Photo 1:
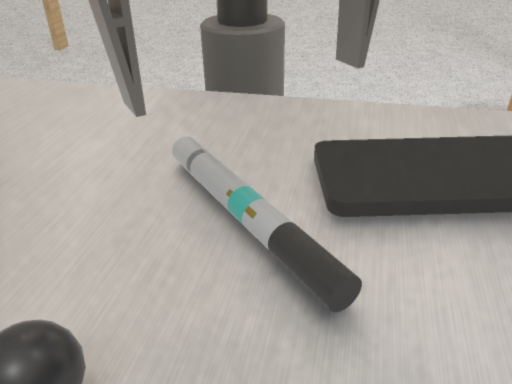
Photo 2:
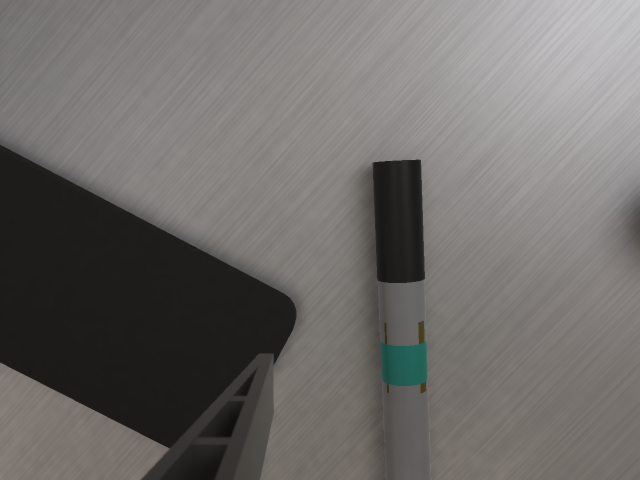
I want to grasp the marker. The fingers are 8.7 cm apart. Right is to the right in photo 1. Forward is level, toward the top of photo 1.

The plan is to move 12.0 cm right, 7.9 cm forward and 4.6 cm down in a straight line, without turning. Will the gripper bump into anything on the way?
No
